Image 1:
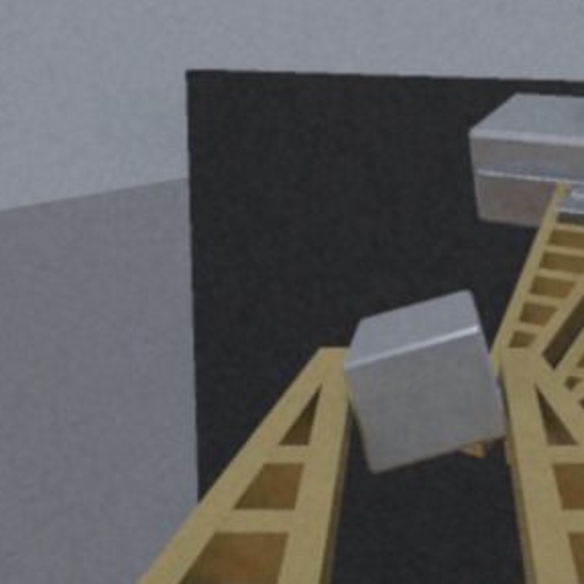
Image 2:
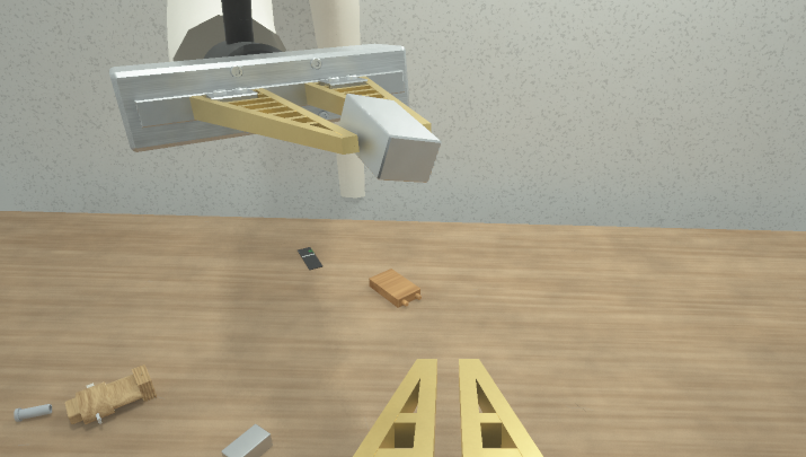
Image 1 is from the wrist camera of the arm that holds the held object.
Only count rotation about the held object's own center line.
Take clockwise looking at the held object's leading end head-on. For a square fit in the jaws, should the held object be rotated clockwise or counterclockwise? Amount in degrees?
counterclockwise, 16°
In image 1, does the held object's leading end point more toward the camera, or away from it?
away
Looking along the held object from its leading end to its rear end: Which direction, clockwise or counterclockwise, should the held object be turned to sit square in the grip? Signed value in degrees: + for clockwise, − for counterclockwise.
-16
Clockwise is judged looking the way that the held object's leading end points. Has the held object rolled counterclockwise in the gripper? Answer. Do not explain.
yes
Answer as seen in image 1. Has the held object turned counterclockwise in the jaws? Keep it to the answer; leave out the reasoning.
yes
